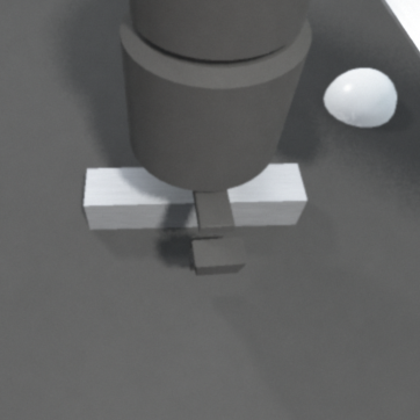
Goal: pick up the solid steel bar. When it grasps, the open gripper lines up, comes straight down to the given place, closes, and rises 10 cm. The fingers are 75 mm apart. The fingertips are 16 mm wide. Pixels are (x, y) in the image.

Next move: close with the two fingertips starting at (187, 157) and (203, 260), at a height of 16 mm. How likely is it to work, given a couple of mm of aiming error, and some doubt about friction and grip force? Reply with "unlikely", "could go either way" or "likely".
likely
